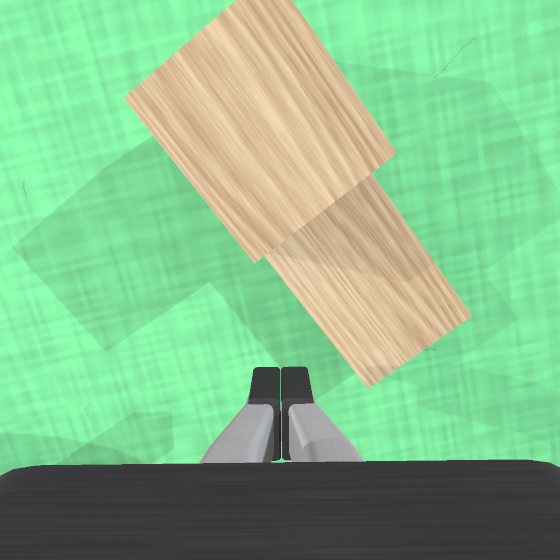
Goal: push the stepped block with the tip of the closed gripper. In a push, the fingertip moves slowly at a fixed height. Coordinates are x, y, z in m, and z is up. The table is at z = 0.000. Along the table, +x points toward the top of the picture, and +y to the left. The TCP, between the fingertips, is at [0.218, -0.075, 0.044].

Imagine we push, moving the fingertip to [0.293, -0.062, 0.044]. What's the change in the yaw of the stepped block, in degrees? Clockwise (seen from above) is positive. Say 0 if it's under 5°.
28
